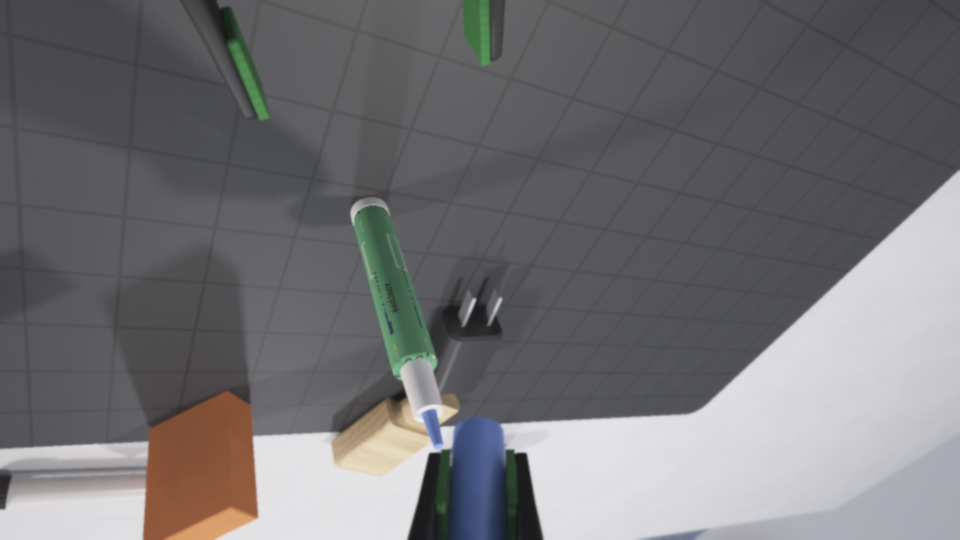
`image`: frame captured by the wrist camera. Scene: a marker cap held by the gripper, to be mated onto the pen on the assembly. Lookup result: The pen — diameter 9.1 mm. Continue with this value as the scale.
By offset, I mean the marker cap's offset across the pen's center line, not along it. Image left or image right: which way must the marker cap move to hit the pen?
Image left

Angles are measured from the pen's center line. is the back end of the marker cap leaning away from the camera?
no

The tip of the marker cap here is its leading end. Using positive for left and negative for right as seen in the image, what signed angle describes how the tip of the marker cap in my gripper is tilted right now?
-17°

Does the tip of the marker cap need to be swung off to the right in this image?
No.

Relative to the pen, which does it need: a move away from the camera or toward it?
away

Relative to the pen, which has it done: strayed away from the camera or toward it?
toward
